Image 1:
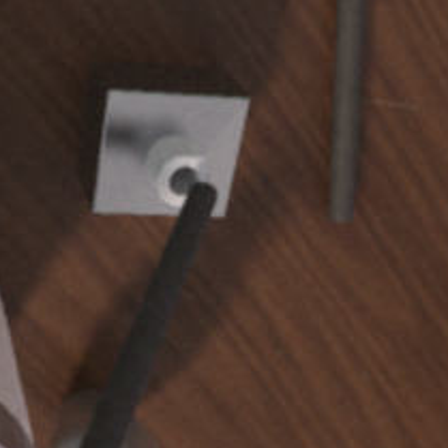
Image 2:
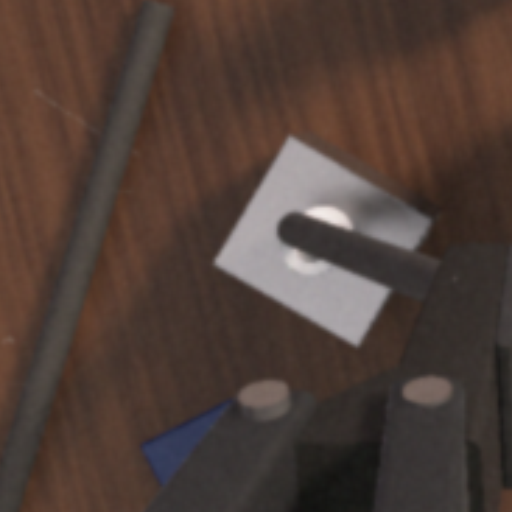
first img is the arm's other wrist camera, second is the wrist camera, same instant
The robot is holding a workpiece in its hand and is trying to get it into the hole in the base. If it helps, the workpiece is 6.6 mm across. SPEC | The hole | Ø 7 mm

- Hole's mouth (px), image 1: (184, 181)
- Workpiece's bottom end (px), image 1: (203, 194)
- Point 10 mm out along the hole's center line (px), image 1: (196, 199)
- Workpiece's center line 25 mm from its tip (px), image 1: (176, 261)
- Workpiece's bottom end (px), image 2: (294, 229)
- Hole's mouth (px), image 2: (311, 244)
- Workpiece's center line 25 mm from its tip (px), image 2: (340, 246)
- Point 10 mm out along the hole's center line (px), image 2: (300, 251)
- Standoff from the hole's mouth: 3.3 mm
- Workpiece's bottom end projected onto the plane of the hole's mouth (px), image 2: (297, 227)
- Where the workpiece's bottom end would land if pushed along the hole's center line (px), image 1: (199, 188)
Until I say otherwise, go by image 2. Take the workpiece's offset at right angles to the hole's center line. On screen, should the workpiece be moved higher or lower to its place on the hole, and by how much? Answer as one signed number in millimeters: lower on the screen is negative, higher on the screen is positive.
-3.3 mm
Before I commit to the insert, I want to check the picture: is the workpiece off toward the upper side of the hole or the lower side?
It's off toward the upper side in the picture.
